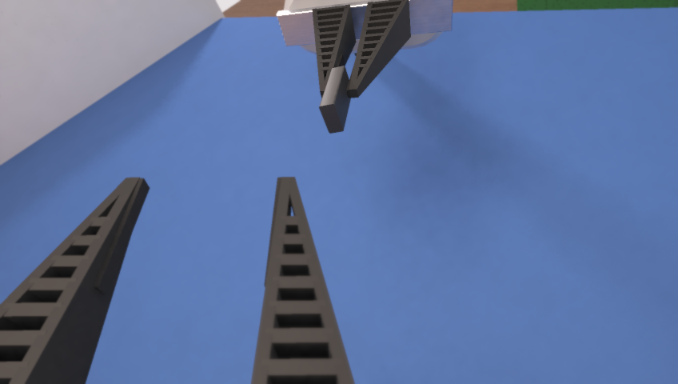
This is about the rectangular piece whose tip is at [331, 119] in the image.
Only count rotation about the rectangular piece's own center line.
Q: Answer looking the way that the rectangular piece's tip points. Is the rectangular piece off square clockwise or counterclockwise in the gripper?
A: Clockwise

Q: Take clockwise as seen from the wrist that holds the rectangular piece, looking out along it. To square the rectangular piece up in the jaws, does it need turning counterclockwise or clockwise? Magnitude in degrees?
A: 7° counterclockwise
